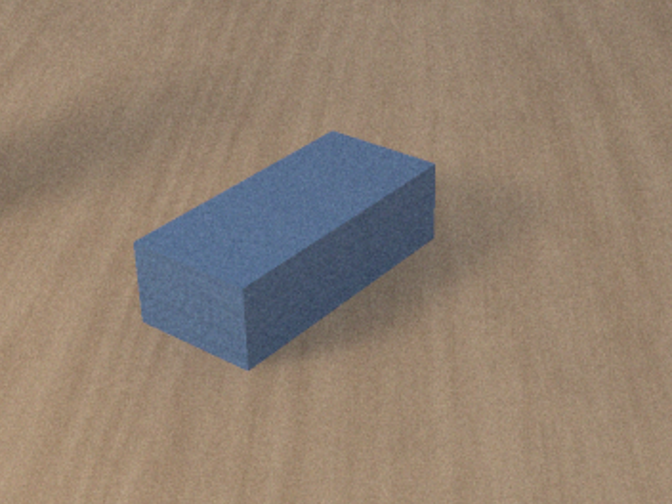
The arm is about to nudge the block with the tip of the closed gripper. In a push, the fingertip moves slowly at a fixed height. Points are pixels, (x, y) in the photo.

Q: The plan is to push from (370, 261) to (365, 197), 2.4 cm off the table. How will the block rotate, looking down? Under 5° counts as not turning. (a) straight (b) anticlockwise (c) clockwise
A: b
